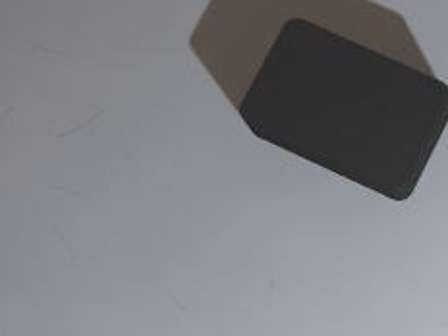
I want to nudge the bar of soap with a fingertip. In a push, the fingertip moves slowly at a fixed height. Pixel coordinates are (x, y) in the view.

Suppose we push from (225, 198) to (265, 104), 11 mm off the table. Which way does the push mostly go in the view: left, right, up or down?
up

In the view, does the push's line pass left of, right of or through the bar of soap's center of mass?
Left of it

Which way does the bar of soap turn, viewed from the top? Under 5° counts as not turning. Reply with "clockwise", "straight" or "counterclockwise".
clockwise
